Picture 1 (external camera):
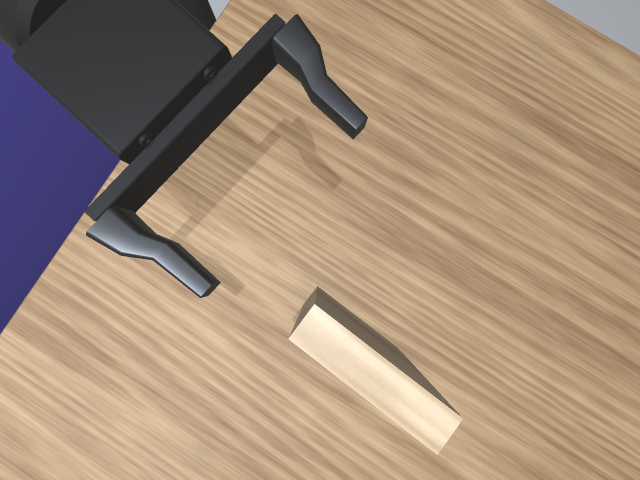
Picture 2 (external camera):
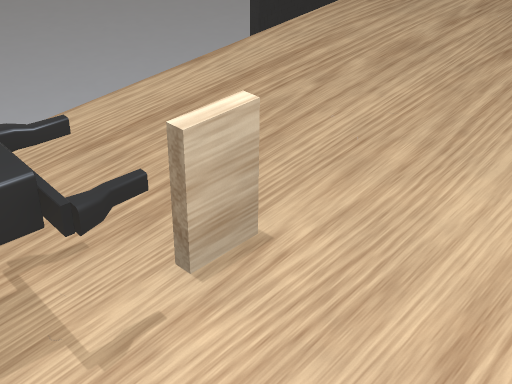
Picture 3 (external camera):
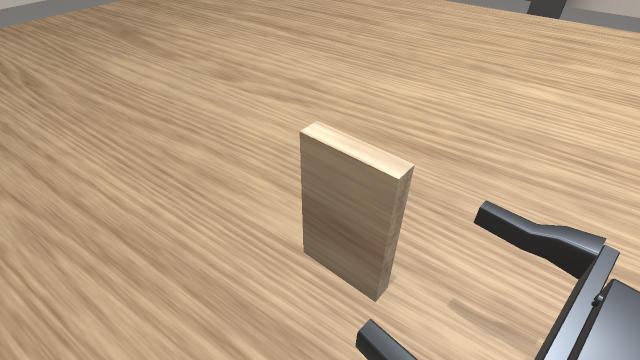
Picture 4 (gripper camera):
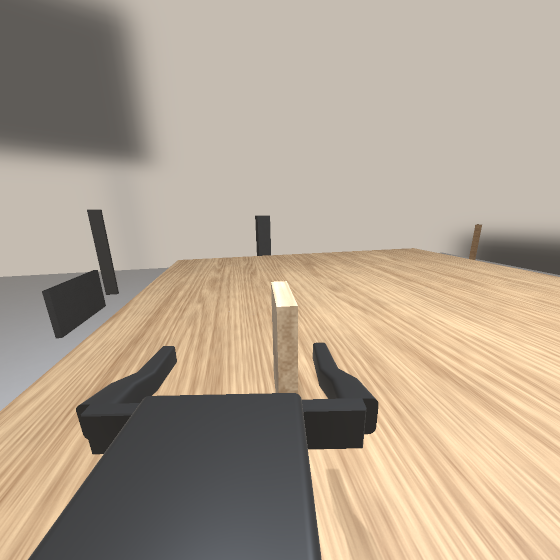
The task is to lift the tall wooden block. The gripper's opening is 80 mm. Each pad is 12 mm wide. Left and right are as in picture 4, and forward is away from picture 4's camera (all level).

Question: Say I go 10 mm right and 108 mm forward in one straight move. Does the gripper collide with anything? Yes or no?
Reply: Yes
